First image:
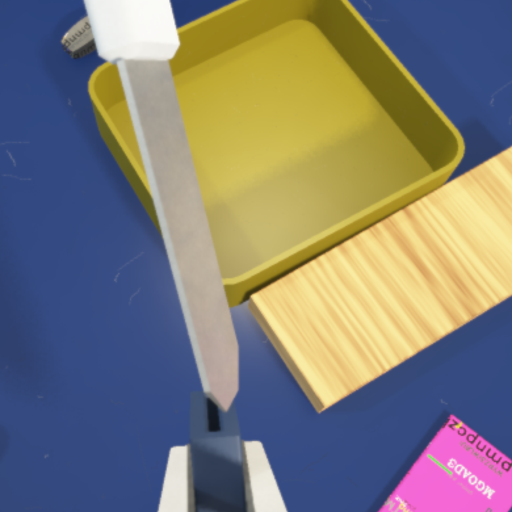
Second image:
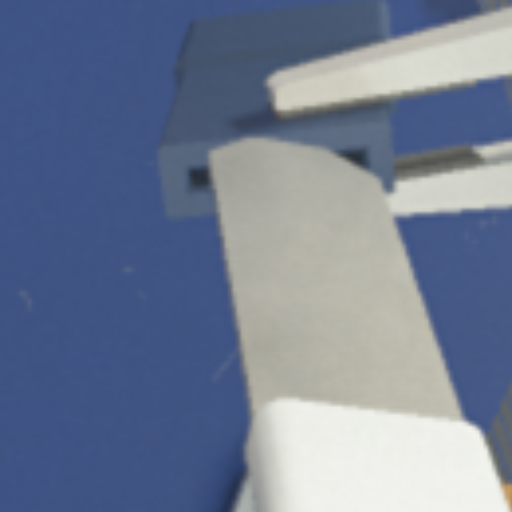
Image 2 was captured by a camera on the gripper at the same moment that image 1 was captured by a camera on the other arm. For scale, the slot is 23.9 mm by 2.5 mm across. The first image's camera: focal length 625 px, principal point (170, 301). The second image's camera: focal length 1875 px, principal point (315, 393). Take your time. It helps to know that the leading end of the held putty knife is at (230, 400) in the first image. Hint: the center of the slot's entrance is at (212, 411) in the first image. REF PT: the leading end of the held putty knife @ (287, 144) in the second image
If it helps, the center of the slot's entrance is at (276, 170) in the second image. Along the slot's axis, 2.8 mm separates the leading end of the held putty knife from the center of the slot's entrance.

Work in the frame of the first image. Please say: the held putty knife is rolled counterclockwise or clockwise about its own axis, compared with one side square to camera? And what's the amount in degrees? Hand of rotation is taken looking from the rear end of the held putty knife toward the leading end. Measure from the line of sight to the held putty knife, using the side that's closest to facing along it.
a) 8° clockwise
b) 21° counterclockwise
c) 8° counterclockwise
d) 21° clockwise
d
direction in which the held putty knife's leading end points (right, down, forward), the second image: [-0.12, -0.52, 0.84]
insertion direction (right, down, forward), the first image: [0.09, 0.98, 0.15]
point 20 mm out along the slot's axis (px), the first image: (205, 323)
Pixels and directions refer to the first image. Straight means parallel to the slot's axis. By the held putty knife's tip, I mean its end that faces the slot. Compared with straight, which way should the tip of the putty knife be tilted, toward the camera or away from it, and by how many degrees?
Toward the camera, 7°
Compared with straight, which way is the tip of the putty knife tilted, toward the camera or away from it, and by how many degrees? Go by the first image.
Away from the camera, 7°
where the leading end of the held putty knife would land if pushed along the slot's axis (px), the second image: (288, 139)
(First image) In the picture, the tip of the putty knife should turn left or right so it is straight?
left
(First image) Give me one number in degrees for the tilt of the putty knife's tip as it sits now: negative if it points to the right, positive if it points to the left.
-9°
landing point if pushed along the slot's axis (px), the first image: (231, 413)
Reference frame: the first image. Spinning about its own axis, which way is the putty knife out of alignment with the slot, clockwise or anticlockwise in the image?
It's out clockwise.
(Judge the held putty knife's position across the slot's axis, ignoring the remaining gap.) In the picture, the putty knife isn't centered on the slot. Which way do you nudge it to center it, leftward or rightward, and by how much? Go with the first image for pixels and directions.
Leftward, 4.2 mm
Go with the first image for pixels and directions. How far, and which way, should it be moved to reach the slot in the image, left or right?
4.2 mm left
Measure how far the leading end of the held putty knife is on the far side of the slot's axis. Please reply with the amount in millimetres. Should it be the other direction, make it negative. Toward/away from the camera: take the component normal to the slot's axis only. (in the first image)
-2.0
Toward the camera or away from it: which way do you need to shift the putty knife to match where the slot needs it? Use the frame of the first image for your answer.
Away
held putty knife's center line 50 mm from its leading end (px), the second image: (335, 330)
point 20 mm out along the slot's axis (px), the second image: (271, 215)
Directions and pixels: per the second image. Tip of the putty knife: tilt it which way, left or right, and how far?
9° to the right
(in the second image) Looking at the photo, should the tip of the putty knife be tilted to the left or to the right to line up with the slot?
To the right.
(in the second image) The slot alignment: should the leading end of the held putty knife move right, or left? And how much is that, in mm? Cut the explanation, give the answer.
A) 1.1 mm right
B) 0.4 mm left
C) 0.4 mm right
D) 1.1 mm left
D
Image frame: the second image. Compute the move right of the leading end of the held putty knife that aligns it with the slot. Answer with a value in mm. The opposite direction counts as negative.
-1.1
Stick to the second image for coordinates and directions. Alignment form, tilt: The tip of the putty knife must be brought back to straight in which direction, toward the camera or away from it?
The tip must be brought back 8° away from the camera.
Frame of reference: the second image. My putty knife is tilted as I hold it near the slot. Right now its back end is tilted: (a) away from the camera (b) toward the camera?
a
